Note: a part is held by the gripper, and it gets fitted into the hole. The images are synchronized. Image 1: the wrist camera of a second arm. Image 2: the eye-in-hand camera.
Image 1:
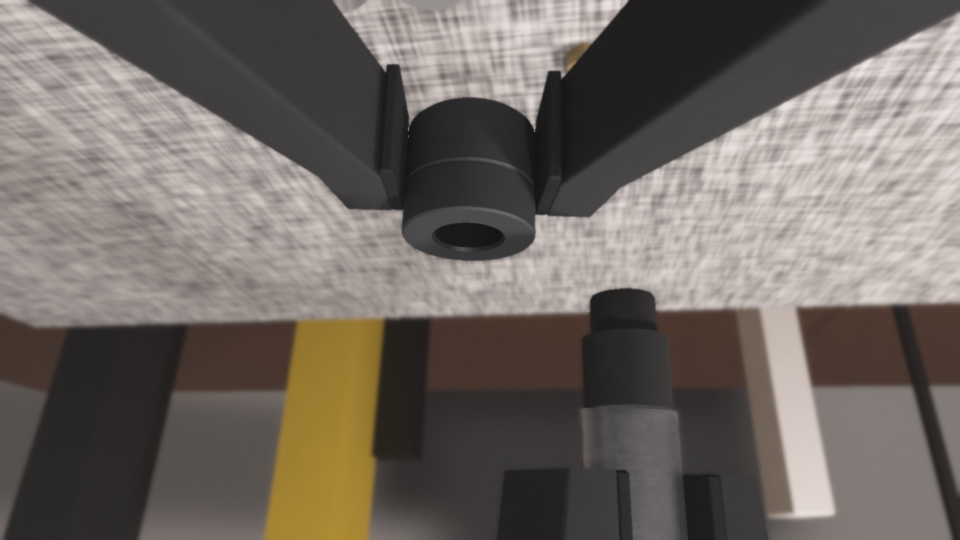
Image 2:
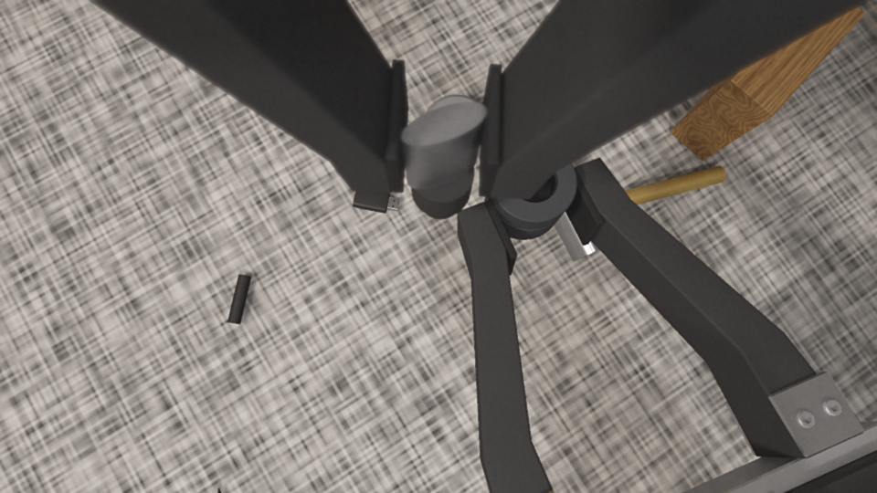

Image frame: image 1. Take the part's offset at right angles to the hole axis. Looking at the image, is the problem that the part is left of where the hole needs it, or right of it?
It's right of it.
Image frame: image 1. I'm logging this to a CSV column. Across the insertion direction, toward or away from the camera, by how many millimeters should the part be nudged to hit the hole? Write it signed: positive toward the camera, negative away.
5.7
